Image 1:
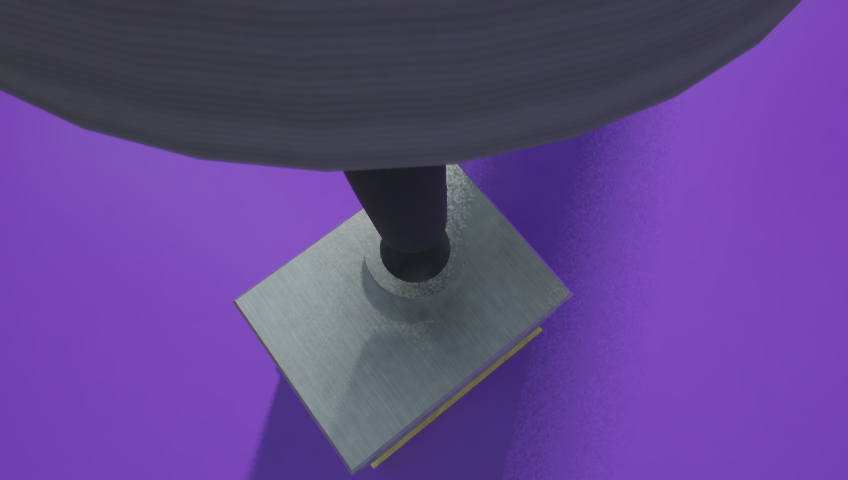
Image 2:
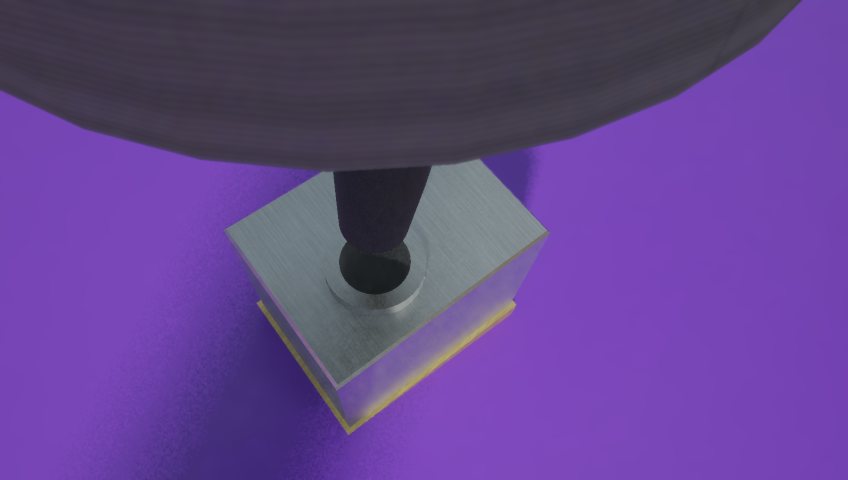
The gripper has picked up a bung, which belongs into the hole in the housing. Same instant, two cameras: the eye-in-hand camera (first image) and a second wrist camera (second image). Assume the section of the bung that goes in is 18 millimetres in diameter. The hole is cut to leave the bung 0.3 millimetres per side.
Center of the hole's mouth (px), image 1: x=415, y=248
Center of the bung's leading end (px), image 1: x=411, y=219
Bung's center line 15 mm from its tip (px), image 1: x=403, y=192
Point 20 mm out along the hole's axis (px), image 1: x=412, y=223
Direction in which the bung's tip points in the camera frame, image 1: [0.09, 0.34, 0.93]
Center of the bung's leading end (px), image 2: x=374, y=220
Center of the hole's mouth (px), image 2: x=375, y=260
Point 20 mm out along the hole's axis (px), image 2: x=373, y=225
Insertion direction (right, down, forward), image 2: [-0.06, 0.44, 0.89]
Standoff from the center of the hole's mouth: 22.4 mm
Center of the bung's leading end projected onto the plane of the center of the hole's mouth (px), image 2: x=375, y=260
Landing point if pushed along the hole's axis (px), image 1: x=414, y=248
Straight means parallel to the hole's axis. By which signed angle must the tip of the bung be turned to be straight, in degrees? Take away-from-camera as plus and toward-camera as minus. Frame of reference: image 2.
-2.6°
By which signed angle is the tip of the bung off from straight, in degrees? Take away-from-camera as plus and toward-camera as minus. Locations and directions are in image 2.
+2.6°
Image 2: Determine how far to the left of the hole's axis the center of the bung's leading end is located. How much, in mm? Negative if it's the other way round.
-0.1
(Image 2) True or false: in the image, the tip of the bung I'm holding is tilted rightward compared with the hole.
False
